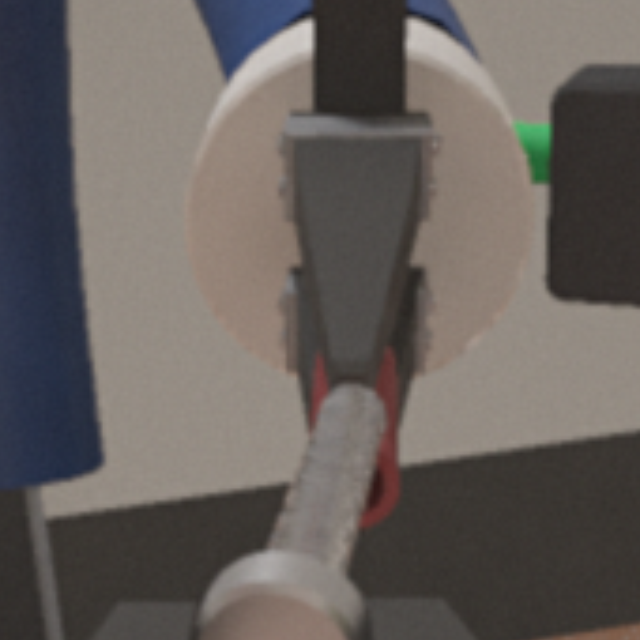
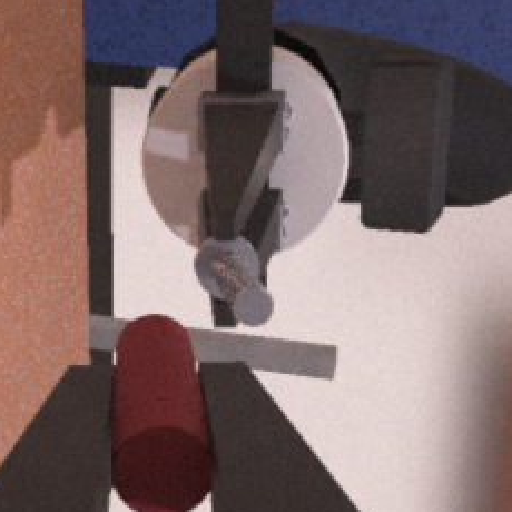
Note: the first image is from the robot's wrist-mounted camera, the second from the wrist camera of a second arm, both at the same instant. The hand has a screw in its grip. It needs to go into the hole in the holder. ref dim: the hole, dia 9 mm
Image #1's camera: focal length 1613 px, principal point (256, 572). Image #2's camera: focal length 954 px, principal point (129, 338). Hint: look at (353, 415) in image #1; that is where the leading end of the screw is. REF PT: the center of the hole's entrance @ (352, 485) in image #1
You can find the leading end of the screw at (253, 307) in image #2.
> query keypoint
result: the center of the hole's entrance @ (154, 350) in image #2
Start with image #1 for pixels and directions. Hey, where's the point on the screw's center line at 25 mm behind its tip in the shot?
(323, 508)

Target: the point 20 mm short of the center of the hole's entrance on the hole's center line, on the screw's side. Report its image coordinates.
(350, 554)

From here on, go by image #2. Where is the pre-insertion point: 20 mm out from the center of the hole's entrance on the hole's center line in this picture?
(151, 313)

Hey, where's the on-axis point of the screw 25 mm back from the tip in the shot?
(238, 284)

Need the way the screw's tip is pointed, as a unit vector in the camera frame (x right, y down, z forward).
[0.00, 0.22, -0.98]

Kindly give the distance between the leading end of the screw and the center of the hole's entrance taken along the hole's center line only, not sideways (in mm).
21 mm

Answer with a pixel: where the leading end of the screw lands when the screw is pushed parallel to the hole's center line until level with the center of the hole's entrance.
(269, 345)

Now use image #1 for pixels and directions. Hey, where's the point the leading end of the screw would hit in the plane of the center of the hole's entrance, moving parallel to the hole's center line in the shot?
(355, 351)

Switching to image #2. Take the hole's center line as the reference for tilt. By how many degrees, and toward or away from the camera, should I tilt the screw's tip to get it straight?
6 degrees, away from the camera.

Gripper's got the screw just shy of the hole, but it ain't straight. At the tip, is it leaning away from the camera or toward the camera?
Toward

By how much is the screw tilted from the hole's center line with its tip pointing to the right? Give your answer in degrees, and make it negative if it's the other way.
2

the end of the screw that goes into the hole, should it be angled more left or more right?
left
